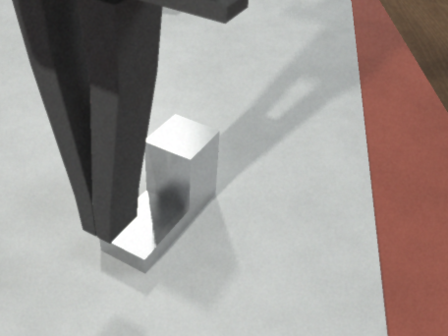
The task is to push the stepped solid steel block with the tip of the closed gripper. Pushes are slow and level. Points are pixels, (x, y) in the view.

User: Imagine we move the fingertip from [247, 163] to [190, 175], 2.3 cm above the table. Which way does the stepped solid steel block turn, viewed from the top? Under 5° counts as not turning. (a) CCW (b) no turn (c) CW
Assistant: a
